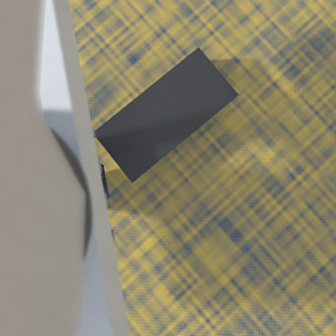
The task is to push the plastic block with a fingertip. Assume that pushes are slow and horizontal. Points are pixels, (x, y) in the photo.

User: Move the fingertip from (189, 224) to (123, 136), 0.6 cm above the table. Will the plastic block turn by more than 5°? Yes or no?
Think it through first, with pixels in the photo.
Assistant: In the photo, it goes mostly up.
The center of mass is at (165, 116).
The push's line passes left of the center of mass.
Pushing up, left of the center of mass, turns it clockwise.
Answer: Yes
